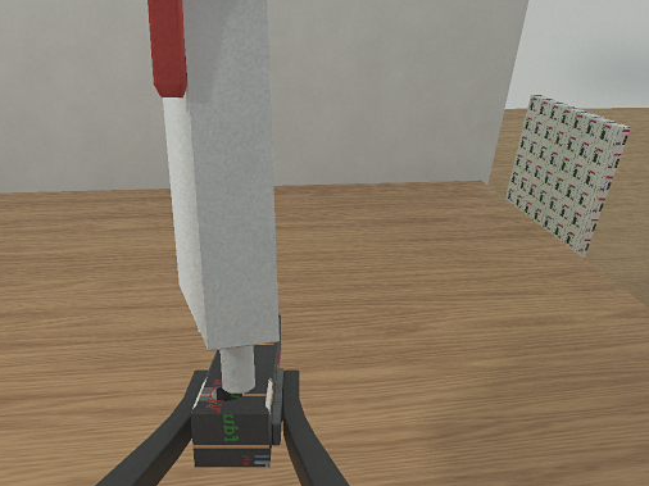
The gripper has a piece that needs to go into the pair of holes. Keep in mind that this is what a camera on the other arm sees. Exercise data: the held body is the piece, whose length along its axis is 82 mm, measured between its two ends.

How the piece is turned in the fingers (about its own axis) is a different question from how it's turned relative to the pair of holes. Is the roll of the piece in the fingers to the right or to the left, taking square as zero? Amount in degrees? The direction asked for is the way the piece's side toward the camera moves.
18° right

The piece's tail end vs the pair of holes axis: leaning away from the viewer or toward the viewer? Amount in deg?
3° away

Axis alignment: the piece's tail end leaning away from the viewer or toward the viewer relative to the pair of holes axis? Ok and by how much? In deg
3° away

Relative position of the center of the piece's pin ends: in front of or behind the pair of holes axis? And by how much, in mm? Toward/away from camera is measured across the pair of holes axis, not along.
11.0 mm in front

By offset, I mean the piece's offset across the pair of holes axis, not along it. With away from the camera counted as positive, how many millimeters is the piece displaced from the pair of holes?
-11.0 mm

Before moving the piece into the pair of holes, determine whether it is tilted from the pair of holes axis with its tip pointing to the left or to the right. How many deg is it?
1° right

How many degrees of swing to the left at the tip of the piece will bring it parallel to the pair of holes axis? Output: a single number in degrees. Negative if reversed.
1

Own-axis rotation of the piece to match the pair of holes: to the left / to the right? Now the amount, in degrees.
18° left

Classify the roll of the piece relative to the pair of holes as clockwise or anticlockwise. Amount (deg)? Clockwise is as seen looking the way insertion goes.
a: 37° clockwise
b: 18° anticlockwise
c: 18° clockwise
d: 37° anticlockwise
b

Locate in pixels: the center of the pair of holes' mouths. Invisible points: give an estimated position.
[238, 357]

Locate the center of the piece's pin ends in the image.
[222, 355]

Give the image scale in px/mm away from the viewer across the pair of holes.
1.3

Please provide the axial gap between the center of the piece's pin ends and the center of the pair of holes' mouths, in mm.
5.6

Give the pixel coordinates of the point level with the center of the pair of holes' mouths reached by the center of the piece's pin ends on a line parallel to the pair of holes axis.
[223, 374]

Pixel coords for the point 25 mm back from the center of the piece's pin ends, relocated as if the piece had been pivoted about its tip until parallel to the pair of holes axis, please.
[218, 266]
